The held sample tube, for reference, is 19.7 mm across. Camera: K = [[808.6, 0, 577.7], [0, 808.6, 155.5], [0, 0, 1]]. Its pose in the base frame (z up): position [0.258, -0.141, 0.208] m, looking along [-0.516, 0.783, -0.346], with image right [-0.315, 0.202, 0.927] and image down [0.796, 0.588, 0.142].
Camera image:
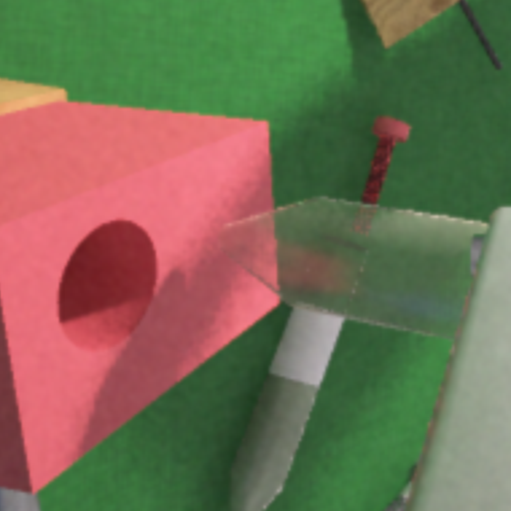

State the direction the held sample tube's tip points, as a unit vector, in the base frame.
[0.06, -0.05, -1.00]

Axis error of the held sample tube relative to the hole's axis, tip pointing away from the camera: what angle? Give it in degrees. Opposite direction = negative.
5

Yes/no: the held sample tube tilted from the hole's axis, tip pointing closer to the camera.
no

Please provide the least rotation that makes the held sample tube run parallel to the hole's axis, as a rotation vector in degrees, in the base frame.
[-3, -4, 0]

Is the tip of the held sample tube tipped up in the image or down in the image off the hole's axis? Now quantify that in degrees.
up, 2°

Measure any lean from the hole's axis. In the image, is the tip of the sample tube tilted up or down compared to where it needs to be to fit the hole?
up

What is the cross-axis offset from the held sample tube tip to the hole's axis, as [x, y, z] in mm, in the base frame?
[15.7, -10.3, 3.3]

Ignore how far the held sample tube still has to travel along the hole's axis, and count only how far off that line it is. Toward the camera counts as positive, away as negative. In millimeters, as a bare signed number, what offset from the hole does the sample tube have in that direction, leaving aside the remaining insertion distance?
-16

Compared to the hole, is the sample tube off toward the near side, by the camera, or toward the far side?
Toward the far side, 16 mm.

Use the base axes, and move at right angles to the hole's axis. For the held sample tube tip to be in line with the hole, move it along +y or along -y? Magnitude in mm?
-y, 10 mm

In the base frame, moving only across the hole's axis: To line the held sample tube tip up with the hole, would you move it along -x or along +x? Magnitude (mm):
+x, 16 mm

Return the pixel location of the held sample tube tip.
(226, 237)

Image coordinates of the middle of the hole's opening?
(111, 284)

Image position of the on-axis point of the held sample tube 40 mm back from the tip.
(426, 273)

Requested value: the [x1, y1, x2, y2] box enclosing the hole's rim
[57, 219, 157, 351]

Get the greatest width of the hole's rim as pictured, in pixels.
137 px

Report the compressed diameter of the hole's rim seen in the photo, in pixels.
93 px

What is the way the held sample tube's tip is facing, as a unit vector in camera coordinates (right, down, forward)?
[-0.95, -0.12, 0.27]

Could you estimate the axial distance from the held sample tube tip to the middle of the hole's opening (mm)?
8 mm

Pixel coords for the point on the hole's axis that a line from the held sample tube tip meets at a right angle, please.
(155, 291)

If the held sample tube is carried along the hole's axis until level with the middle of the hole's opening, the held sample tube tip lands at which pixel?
(187, 232)

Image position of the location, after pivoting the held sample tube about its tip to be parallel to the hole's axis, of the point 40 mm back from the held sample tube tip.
(435, 264)

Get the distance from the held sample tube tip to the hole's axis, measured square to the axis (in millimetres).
19 mm
